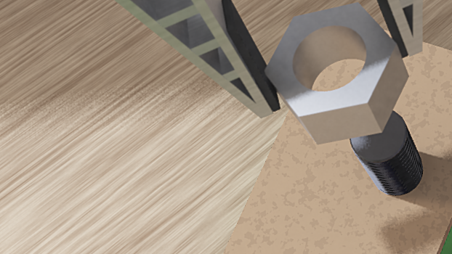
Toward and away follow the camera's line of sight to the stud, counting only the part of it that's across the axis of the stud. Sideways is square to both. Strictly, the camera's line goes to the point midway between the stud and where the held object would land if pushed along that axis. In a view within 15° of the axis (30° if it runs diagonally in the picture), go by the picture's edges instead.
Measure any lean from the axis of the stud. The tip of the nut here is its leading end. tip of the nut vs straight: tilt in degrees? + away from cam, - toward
-9°

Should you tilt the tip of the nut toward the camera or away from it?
away

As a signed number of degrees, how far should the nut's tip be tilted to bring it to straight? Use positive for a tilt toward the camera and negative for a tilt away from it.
-9°

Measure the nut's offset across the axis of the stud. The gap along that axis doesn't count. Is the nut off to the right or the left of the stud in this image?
The left

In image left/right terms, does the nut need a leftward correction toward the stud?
No

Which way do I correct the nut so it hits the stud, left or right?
right
